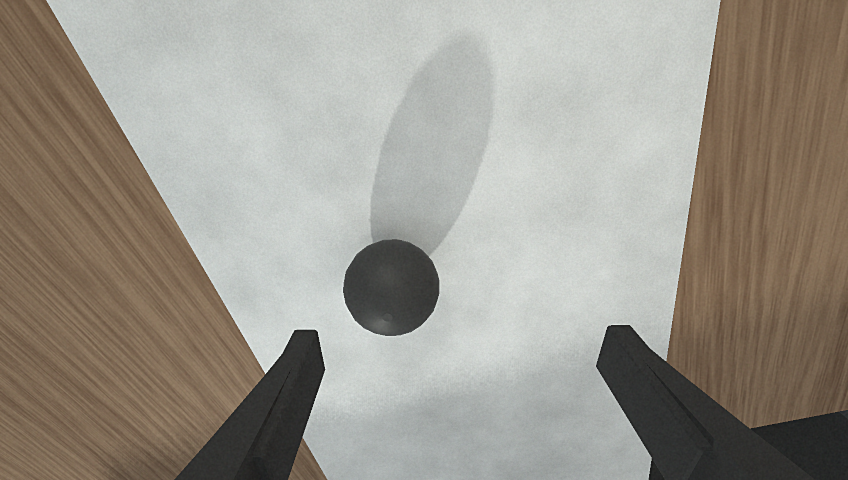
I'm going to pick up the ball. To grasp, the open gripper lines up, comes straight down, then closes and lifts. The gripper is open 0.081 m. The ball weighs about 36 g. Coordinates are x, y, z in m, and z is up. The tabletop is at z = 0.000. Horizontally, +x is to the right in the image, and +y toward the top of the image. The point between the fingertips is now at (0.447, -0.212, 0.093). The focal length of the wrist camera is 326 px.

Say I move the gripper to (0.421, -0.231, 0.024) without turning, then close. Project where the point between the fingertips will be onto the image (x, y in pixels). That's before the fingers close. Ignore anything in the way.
(392, 276)

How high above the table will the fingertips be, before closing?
0.024 m

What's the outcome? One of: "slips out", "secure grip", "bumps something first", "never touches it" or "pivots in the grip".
secure grip

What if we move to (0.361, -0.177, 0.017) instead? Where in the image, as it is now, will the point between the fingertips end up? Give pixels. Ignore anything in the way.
(257, 166)

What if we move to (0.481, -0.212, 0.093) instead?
(576, 347)

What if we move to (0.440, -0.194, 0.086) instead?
(437, 282)

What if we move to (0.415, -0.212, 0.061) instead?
(369, 286)
